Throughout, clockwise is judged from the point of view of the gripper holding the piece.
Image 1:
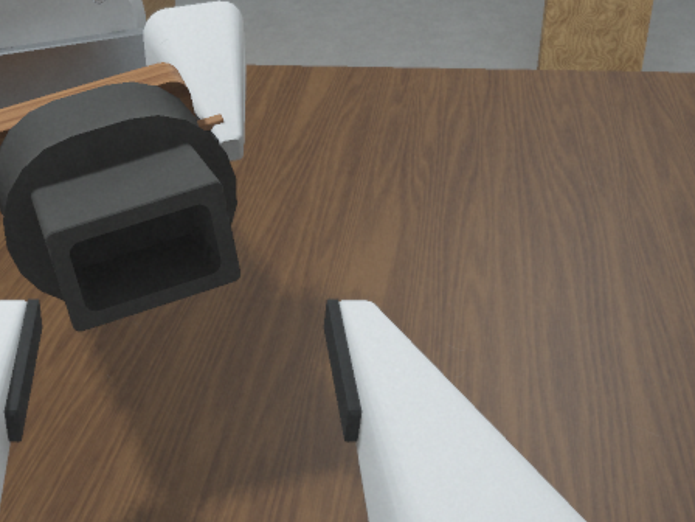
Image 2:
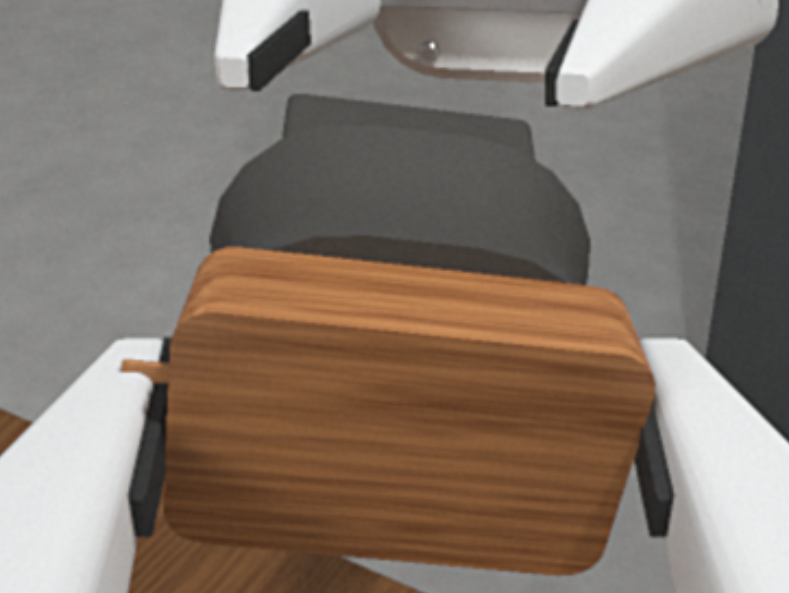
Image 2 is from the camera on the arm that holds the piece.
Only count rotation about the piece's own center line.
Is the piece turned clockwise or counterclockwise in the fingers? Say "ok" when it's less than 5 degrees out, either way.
clockwise
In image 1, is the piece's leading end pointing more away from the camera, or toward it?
toward
